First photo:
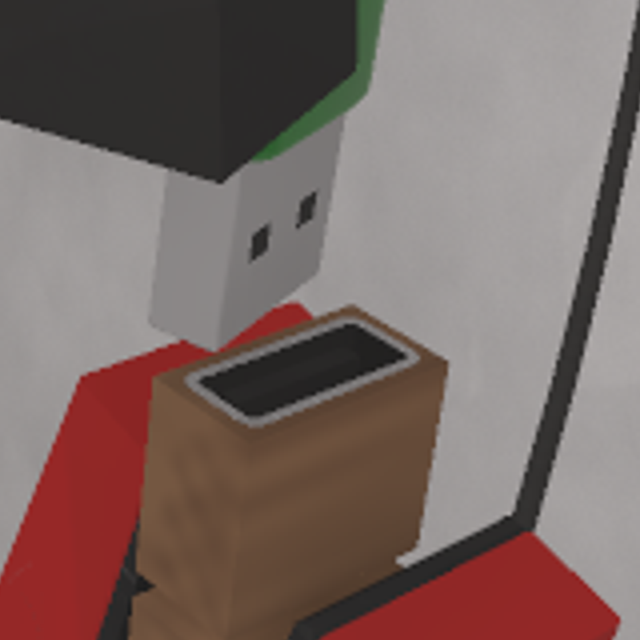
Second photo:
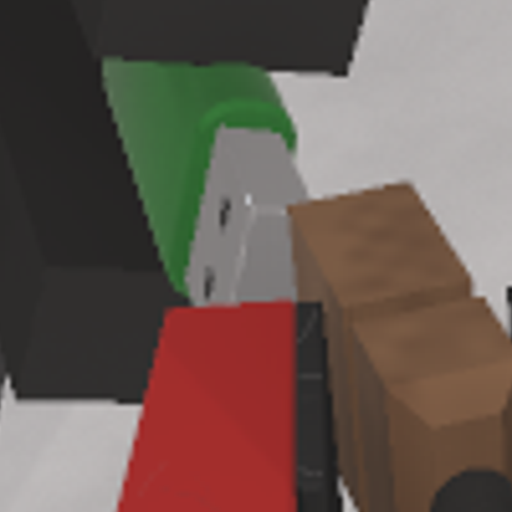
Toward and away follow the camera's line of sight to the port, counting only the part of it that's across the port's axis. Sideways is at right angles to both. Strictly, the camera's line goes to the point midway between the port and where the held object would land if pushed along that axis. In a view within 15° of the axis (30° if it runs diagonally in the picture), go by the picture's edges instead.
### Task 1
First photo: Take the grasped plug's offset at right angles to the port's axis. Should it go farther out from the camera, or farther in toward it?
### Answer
Farther in toward the camera, 3 mm.
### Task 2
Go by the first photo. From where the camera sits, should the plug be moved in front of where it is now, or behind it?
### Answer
in front
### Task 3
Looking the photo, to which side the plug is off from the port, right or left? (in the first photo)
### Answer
Left
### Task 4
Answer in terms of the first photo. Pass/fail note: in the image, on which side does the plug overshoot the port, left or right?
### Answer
Left
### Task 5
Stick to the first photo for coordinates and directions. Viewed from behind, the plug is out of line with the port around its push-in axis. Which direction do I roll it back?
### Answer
Clockwise
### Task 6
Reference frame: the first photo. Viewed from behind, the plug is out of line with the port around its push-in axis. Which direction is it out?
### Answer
Counterclockwise
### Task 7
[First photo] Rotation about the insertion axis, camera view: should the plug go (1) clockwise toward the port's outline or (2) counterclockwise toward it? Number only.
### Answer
1
